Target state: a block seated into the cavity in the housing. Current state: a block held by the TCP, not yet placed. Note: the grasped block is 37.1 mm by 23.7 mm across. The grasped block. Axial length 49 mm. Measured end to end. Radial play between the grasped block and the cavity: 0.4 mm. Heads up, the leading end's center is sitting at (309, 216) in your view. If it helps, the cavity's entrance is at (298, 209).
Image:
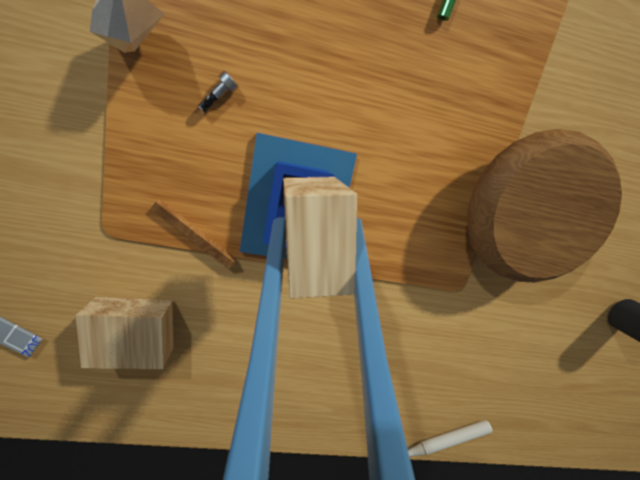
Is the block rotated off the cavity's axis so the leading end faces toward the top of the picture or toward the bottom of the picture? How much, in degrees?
0°
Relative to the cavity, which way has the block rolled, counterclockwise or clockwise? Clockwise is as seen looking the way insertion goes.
counterclockwise
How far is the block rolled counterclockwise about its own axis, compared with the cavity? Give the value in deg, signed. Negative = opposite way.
12
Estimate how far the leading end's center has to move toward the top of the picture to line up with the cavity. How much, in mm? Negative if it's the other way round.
-4
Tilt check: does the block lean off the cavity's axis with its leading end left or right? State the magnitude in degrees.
0°
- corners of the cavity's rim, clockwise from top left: (283, 173), (325, 181), (312, 243), (272, 237)
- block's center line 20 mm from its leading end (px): (314, 227)
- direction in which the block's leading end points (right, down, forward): [-0.12, -0.29, 0.95]
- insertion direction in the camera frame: [-0.12, -0.29, 0.95]
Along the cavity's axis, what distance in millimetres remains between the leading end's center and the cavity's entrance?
Can't tell exactly when looking along the axis: about 21 to 42 mm. A side view would help.
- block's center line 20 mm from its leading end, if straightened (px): (314, 227)
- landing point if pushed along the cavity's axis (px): (304, 202)
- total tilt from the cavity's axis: 0°
